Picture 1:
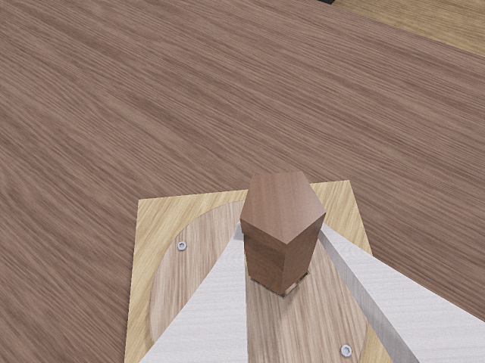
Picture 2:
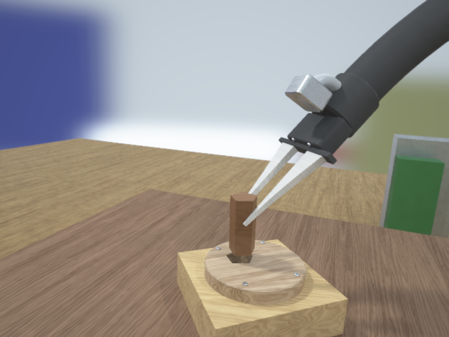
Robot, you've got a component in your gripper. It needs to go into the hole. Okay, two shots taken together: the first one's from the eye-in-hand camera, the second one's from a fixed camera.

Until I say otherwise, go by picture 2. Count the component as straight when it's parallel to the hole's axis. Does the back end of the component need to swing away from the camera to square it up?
Yes
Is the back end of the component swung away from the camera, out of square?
No
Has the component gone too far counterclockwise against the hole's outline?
No
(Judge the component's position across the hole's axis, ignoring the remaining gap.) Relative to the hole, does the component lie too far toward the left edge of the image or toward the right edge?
It lies too far toward the right edge.
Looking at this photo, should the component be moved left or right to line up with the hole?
It should be moved left.
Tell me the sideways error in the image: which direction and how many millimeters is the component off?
Right, 2 mm
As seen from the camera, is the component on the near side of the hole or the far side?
near
